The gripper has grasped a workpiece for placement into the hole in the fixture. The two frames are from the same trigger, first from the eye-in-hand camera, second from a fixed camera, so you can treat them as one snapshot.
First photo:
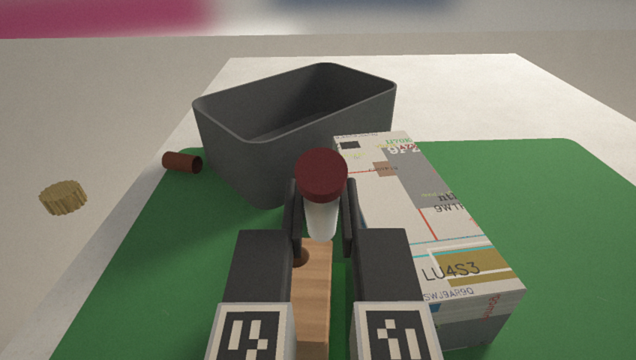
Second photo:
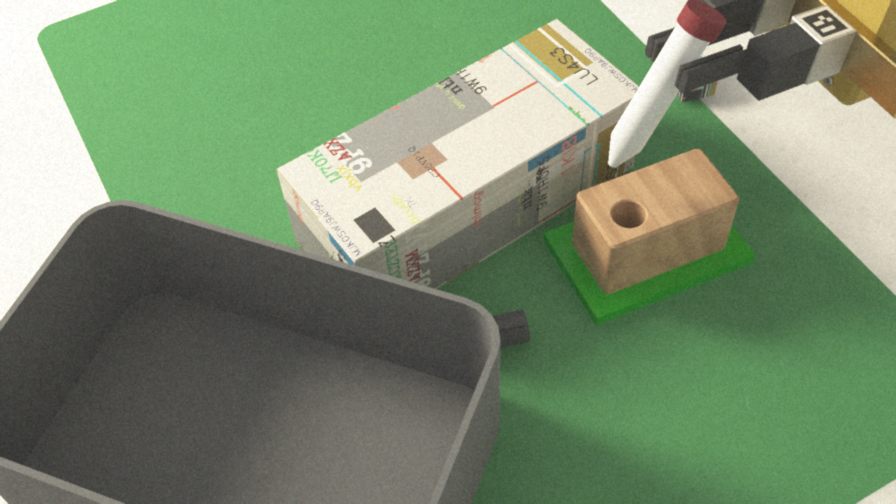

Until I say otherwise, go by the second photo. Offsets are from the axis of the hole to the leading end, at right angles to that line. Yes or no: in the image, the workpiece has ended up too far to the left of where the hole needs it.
Yes
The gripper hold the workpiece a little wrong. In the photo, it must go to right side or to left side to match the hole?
Right side
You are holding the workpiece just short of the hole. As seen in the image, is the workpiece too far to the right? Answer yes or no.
No
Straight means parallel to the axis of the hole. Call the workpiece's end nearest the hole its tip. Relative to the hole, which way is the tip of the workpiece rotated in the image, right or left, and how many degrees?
Left, 21 degrees
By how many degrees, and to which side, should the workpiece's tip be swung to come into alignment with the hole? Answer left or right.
21 degrees, right
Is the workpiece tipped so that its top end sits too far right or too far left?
right
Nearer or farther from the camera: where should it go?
nearer
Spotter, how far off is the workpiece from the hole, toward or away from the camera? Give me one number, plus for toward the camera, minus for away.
-10.7 mm
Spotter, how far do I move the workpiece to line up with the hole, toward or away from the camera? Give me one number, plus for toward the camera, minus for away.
+10.7 mm
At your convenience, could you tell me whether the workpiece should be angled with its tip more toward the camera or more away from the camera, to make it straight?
Away
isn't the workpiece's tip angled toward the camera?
yes
